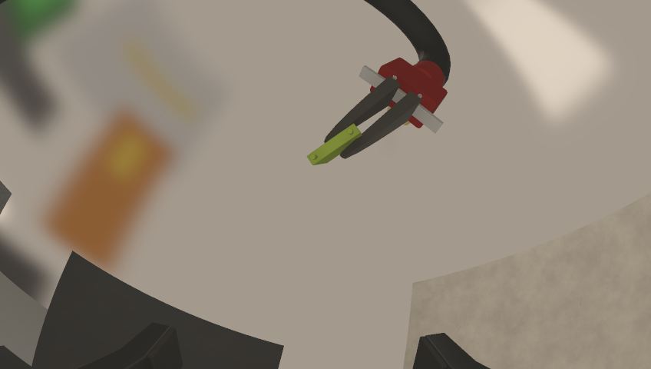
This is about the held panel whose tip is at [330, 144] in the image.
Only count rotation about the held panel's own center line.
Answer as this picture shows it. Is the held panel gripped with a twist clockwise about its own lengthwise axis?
Yes
